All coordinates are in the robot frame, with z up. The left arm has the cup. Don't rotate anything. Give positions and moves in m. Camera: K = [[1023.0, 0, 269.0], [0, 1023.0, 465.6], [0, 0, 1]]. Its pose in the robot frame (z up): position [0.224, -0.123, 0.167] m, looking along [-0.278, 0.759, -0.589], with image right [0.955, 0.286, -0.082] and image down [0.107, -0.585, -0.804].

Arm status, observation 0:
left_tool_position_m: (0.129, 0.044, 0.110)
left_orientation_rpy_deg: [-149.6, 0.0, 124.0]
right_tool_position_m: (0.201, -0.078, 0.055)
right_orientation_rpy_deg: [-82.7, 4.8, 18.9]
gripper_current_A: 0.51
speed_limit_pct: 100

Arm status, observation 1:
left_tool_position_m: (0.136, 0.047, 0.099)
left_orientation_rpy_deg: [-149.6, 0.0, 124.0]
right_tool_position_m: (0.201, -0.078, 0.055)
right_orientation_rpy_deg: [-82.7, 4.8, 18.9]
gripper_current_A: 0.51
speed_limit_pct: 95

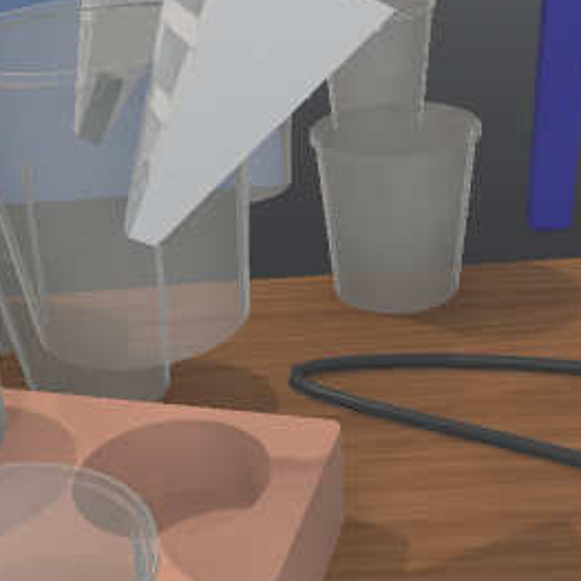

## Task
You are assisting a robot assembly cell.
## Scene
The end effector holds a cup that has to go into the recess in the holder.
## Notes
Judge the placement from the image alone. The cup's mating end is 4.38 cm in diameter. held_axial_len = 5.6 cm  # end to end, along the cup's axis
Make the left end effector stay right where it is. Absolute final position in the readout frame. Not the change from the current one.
(0.136, 0.047, 0.099)
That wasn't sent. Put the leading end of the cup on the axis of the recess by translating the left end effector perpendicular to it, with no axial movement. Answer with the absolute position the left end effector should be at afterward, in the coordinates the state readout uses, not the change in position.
(0.136, 0.047, 0.099)
